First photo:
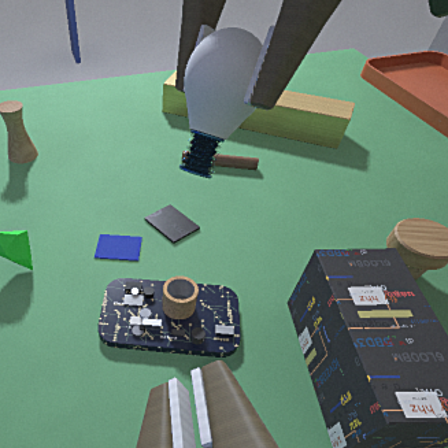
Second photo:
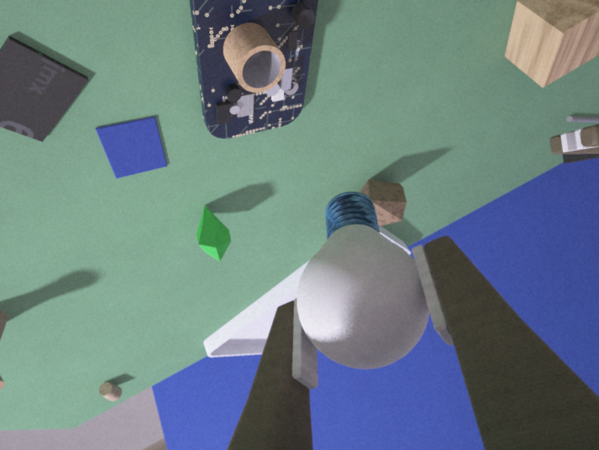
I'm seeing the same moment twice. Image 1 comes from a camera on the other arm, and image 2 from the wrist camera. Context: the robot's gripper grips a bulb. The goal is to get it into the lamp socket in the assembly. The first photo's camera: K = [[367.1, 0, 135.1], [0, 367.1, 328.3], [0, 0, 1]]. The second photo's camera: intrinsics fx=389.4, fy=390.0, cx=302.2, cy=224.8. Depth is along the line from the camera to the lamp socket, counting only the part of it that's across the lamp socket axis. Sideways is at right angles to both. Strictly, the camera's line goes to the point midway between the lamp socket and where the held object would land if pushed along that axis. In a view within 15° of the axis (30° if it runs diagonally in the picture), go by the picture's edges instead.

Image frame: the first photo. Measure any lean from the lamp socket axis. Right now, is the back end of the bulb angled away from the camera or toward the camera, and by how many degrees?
Away from the camera, 27.9 degrees
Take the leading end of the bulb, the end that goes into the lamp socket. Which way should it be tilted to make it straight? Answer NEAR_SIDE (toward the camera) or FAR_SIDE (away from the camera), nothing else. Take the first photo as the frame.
FAR_SIDE
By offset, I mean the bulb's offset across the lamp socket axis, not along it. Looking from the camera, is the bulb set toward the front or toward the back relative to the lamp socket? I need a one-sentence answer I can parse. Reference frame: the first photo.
It is set toward the back.
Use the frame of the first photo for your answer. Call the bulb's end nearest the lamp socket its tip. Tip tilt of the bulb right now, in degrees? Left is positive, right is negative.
+11.6°
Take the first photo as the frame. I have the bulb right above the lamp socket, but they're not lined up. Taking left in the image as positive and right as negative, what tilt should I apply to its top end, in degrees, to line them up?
11.6°
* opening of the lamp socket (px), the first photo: (180, 288)
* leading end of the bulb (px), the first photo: (195, 173)
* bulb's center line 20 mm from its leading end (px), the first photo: (213, 116)
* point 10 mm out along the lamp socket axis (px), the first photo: (182, 276)
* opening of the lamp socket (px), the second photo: (261, 70)
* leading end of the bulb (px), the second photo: (349, 210)
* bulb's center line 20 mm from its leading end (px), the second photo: (356, 262)
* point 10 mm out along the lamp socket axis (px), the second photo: (272, 86)
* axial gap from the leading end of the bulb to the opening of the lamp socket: 67.3 mm
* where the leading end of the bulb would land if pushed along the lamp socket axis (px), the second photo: (260, 71)
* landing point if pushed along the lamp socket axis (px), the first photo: (179, 287)
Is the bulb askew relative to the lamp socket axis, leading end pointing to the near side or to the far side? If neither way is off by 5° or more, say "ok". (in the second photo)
far side
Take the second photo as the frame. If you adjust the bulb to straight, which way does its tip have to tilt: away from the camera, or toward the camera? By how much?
Toward the camera, 25.9 degrees
